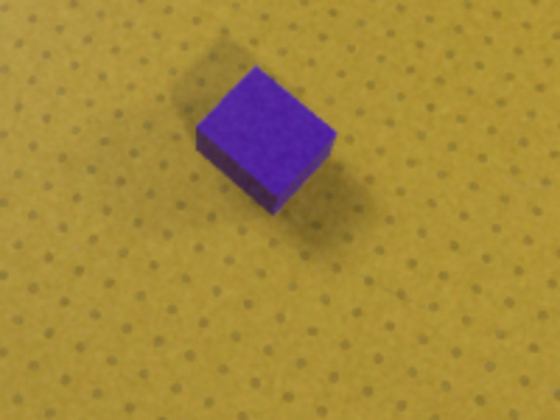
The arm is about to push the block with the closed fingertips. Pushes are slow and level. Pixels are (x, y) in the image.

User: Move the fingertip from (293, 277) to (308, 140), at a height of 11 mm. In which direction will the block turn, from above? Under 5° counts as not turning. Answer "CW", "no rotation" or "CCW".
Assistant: CCW
